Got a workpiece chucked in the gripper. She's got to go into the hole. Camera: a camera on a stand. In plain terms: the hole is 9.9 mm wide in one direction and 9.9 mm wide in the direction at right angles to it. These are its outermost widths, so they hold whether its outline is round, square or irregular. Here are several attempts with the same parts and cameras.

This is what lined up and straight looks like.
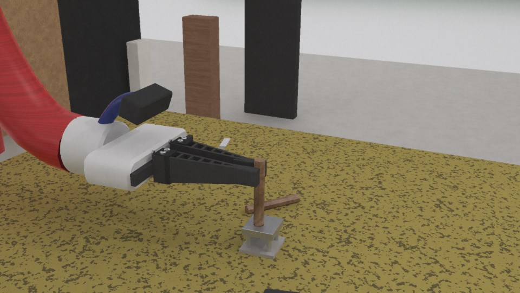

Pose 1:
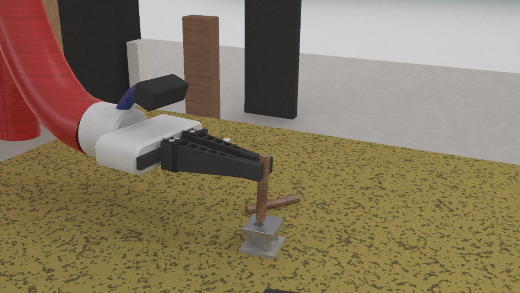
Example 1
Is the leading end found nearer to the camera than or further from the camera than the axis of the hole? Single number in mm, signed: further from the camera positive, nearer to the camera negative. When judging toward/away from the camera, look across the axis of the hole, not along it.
-2

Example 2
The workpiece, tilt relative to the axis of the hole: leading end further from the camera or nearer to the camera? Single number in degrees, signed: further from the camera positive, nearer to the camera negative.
-2
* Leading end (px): (260, 220)
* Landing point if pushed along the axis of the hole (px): (260, 225)
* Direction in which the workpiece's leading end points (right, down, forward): [-0.06, 0.94, 0.33]

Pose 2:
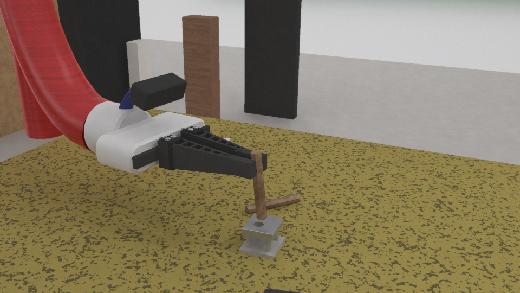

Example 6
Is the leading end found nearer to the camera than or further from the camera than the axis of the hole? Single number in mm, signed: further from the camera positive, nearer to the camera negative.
-2

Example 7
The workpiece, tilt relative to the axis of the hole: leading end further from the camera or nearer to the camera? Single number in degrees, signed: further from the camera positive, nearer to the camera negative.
-2
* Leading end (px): (261, 217)
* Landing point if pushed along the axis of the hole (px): (261, 225)
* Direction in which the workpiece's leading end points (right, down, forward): [0.09, 0.94, 0.32]

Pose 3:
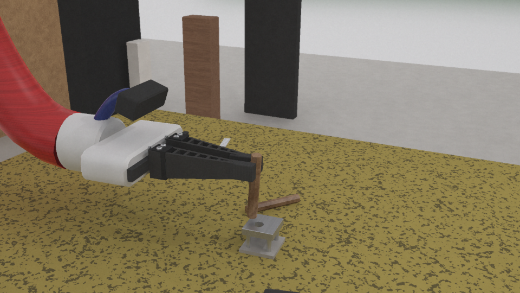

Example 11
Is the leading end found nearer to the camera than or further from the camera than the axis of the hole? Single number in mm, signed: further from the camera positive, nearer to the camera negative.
8

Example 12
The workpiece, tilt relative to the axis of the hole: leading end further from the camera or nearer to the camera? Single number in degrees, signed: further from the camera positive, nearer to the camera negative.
4
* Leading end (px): (252, 216)
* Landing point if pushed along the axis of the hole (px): (252, 220)
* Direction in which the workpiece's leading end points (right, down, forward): [-0.07, 0.91, 0.41]

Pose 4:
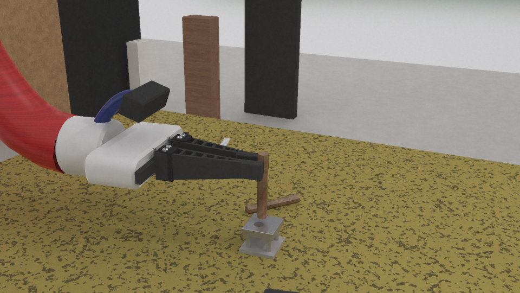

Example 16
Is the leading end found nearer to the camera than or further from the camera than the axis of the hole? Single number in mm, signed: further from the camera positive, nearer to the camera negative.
7

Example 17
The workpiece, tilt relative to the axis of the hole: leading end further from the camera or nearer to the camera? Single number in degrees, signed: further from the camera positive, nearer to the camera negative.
0
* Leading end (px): (262, 217)
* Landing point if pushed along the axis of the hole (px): (261, 220)
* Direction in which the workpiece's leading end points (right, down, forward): [-0.01, 0.93, 0.36]
